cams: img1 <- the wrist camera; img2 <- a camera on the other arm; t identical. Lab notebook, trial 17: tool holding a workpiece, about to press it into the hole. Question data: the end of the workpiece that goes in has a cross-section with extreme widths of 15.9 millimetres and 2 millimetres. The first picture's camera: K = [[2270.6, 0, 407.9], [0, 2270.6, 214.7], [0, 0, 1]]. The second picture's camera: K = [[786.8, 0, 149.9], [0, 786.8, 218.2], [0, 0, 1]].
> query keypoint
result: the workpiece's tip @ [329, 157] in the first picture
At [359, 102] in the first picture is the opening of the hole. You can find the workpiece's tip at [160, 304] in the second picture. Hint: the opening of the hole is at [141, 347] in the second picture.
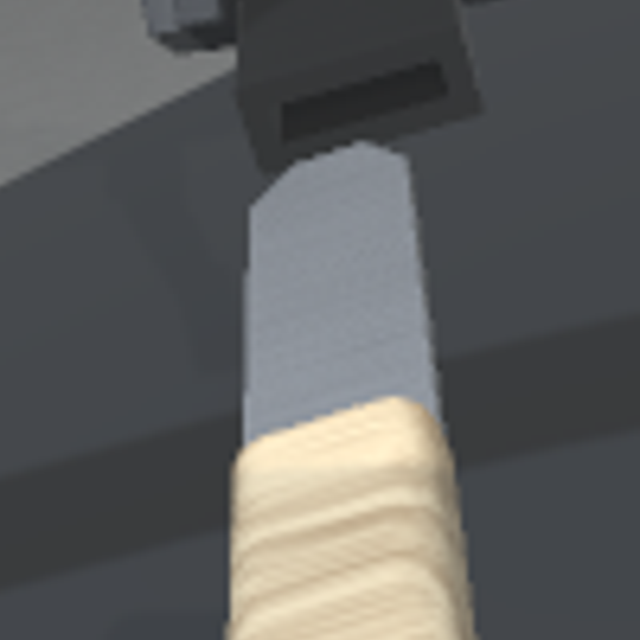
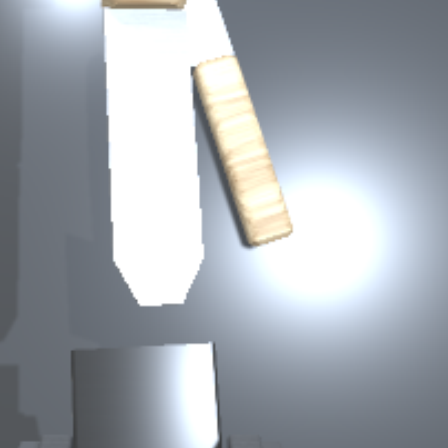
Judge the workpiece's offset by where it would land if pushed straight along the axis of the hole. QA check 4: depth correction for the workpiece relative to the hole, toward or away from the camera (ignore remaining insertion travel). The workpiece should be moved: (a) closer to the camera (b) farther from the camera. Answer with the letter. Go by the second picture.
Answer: a
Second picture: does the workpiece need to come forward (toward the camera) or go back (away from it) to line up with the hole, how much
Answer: forward, 2.2 mm
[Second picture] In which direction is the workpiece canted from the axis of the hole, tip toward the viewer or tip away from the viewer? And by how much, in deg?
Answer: toward, 1°
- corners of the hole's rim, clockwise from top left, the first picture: [268, 108], [438, 59], [449, 96], [280, 144]
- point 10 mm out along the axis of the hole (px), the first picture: [362, 141]
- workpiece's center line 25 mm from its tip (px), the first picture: [334, 274]
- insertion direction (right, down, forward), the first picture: [-0.05, -0.43, 0.90]
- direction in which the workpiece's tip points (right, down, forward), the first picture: [-0.05, -0.44, 0.90]
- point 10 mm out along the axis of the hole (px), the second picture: [138, 289]
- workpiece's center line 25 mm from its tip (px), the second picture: [153, 167]
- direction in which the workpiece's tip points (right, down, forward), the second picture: [0.05, 0.98, -0.22]
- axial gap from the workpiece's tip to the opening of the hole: 7.4 mm
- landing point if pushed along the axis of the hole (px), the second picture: [163, 347]
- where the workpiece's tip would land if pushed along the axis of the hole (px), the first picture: [327, 128]
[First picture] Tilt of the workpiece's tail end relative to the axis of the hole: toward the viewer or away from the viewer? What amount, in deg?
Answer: away, 1°
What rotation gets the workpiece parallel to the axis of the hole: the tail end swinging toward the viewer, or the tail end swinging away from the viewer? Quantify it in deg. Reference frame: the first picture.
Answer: toward, 1°
